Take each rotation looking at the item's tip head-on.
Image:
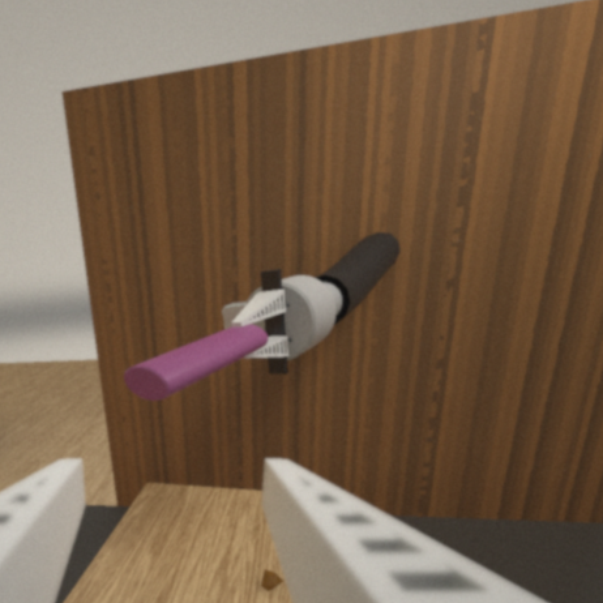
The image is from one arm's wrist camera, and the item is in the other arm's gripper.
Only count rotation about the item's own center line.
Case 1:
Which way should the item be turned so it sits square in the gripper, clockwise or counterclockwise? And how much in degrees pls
10° counterclockwise
